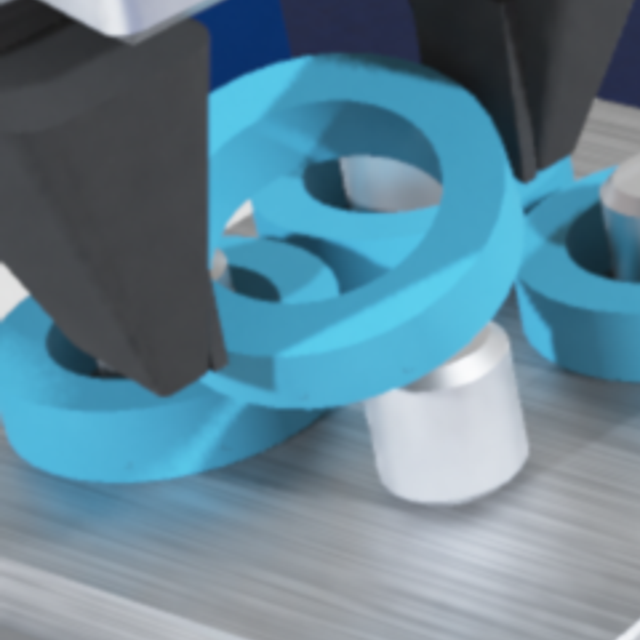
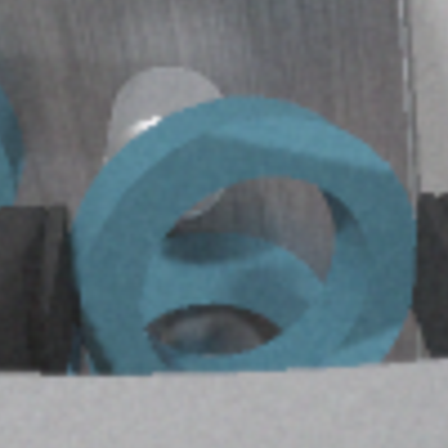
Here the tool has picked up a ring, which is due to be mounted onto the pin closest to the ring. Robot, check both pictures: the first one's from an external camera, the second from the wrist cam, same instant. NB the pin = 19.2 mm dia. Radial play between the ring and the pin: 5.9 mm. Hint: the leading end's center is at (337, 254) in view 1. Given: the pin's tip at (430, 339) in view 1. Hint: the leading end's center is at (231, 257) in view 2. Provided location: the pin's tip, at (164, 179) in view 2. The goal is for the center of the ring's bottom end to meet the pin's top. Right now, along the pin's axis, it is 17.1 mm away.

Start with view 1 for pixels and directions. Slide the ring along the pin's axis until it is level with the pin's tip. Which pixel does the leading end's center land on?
(362, 371)
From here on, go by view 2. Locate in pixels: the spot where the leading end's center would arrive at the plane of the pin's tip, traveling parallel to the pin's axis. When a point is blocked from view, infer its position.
(230, 187)
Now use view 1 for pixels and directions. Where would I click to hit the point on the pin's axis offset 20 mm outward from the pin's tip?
(403, 204)
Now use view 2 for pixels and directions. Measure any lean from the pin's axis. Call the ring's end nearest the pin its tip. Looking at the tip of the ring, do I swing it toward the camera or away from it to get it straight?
Toward
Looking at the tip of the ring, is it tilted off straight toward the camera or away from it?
Away
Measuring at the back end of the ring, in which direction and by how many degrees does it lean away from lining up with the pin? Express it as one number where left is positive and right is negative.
-18°
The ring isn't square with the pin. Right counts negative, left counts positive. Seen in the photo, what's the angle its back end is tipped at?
-18°
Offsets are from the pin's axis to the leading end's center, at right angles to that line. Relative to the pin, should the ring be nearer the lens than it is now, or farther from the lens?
Nearer
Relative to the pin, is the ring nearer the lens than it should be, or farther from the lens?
Farther
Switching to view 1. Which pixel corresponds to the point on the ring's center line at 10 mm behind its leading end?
(317, 206)
